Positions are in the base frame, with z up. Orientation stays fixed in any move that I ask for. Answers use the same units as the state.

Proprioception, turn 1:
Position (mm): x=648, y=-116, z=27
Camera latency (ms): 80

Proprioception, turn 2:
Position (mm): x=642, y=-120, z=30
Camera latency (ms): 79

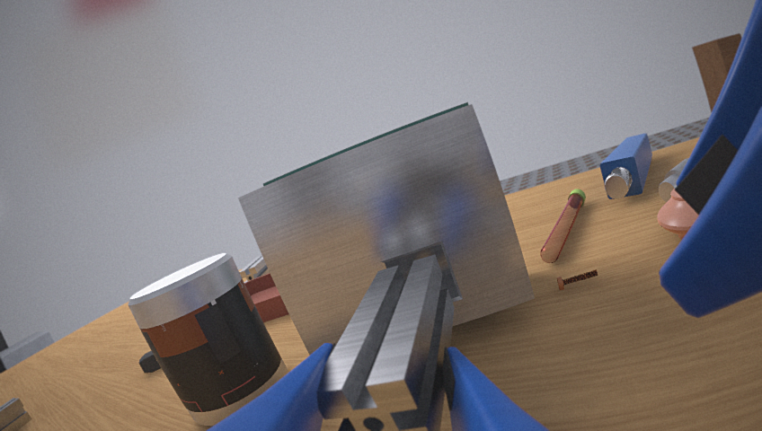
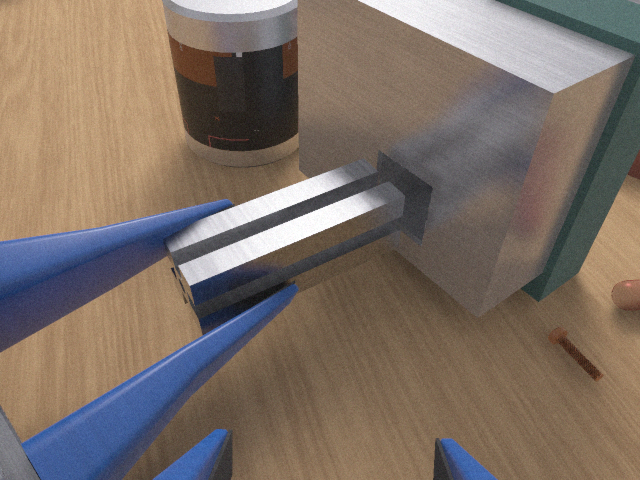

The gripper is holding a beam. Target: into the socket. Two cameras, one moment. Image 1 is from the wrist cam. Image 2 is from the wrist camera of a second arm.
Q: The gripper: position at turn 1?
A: x=648, y=-116, z=27
